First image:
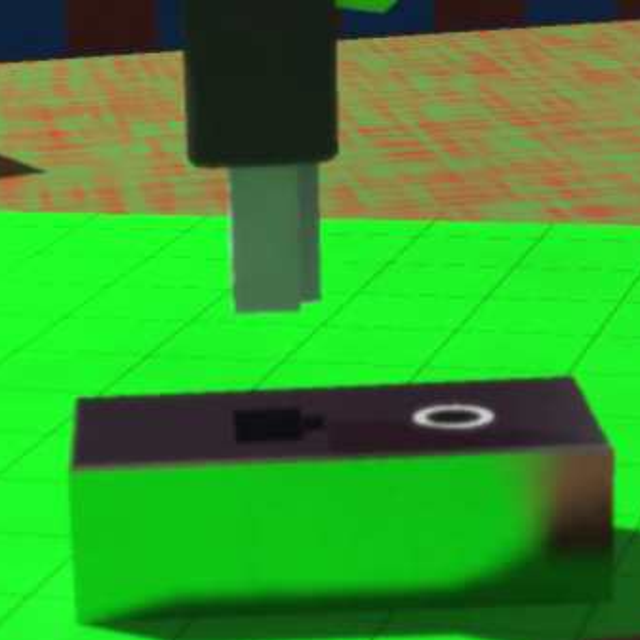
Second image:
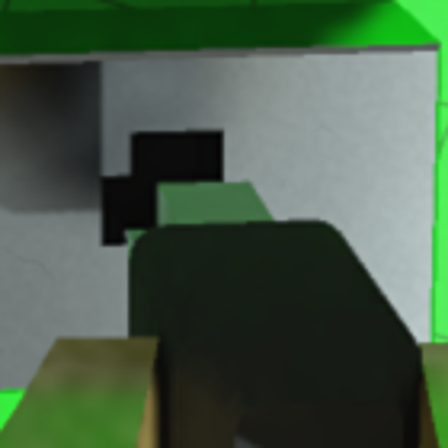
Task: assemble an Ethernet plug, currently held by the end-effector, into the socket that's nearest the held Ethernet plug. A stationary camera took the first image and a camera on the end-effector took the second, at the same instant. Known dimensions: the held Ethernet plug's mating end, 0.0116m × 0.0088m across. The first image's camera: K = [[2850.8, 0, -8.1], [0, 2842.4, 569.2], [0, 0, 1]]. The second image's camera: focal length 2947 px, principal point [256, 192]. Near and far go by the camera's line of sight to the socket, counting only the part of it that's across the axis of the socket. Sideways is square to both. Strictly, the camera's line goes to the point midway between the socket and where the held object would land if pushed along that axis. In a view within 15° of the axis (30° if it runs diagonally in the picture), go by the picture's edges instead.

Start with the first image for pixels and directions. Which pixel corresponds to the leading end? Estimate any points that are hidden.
[265, 300]
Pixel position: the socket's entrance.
[269, 425]
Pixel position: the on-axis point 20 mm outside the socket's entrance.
[263, 233]
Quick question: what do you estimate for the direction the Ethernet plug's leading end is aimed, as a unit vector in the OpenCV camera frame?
[0.06, 0.94, 0.32]
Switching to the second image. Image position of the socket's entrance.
[177, 208]
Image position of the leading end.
[203, 260]
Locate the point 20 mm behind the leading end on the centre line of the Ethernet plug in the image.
[249, 348]
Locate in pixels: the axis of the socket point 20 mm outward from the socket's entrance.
[218, 285]
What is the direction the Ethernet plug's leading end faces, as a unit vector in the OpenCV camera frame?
[-0.17, -0.26, 0.95]
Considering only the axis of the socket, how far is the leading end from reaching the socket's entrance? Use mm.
13 mm
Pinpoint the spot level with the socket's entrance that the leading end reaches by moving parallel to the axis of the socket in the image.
[177, 210]
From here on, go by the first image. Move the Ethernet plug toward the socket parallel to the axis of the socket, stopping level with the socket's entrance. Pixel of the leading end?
[269, 424]
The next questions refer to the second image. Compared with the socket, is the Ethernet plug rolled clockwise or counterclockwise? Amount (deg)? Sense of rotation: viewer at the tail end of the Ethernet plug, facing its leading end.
0 deg
